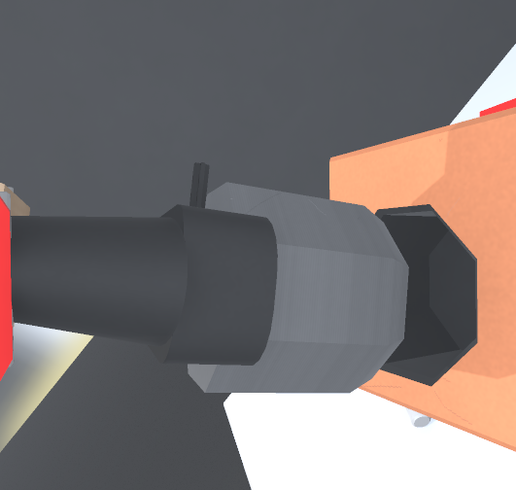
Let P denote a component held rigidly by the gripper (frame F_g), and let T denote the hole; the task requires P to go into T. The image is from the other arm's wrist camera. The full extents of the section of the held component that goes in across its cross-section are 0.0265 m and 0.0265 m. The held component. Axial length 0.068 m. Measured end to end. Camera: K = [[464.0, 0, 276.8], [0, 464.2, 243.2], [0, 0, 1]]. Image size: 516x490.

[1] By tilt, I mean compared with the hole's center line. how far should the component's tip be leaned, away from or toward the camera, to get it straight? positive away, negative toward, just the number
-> +8°

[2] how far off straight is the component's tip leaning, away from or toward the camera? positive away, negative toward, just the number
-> -8°

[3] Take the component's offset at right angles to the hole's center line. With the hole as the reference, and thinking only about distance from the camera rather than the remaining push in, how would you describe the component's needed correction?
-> Further from the camera

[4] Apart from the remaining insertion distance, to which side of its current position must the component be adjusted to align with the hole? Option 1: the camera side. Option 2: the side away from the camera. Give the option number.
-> 2

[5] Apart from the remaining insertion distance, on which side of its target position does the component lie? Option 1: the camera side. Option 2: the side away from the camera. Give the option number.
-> 1

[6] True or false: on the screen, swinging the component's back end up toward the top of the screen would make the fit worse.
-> True

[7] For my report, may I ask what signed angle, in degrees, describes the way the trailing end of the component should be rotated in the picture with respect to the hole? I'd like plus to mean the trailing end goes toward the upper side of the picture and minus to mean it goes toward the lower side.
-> -8°

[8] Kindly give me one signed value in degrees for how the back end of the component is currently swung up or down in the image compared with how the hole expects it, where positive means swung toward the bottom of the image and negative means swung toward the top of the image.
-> -8°
